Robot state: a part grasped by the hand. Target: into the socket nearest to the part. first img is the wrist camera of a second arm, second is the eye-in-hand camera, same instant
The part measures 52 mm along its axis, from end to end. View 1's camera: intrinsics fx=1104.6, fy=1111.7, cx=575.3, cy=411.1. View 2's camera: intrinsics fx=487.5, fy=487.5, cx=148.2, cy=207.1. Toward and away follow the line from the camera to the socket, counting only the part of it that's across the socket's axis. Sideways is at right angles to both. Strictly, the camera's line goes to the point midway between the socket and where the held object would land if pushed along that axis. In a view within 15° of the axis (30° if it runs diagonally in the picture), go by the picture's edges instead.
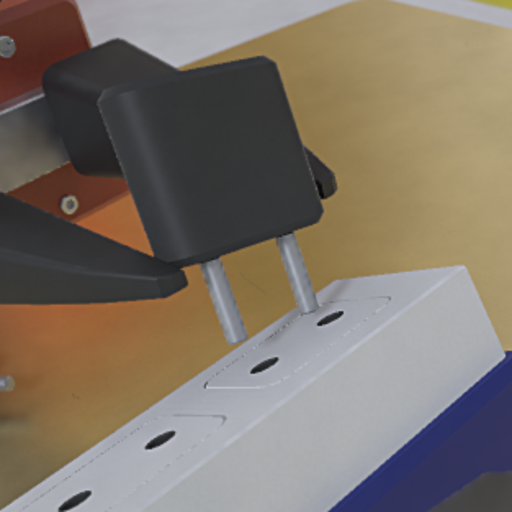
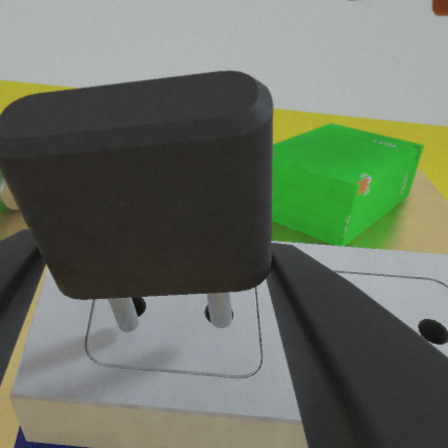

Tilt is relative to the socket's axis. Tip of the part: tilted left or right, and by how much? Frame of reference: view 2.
Right by 11°
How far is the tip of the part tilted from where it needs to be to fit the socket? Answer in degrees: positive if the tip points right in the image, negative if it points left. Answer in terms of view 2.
+11°
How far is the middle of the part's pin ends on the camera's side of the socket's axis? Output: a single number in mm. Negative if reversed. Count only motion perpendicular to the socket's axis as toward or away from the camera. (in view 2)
5.5
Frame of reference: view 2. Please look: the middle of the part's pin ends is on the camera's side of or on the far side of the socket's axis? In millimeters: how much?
camera's side, 5.5 mm
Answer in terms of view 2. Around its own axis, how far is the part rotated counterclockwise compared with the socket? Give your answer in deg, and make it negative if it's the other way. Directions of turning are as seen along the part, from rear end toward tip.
2
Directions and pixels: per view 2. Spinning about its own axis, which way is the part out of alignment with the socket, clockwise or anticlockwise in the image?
It's out anticlockwise.
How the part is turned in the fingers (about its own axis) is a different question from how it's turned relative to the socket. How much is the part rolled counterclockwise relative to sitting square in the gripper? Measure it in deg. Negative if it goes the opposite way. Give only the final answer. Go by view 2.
0
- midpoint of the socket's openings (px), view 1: (298, 341)
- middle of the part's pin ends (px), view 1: (275, 326)
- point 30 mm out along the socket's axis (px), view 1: (227, 208)
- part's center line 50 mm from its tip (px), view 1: (191, 84)
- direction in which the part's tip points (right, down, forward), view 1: [0.25, 0.93, 0.28]
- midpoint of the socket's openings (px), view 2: (175, 309)
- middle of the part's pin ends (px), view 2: (174, 322)
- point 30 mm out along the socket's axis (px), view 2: (186, 212)
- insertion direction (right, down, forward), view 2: [-0.03, 0.71, 0.70]
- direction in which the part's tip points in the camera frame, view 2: [0.17, 0.71, 0.69]
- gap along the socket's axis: 3.7 mm
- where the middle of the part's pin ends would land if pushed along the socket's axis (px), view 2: (173, 331)
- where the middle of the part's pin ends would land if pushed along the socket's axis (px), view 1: (283, 341)
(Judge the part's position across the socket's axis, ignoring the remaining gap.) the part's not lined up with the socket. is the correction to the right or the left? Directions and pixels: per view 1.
to the right
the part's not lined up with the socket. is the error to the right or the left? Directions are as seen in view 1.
to the left
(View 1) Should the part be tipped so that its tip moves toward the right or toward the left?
Its tip should move toward the right.
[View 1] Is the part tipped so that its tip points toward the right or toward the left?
Its tip points toward the left.
